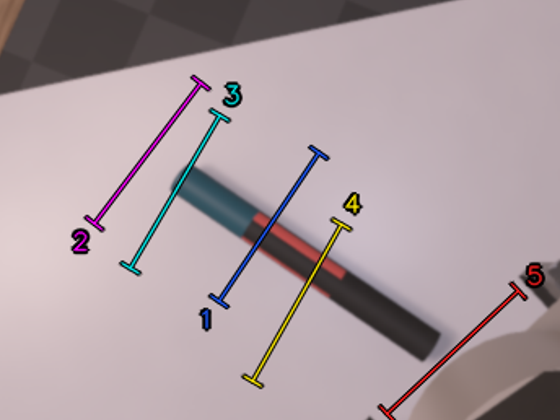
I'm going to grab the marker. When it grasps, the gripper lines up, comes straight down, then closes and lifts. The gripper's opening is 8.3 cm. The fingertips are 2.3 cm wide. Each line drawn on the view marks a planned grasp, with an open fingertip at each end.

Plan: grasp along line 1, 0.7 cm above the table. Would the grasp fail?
No.
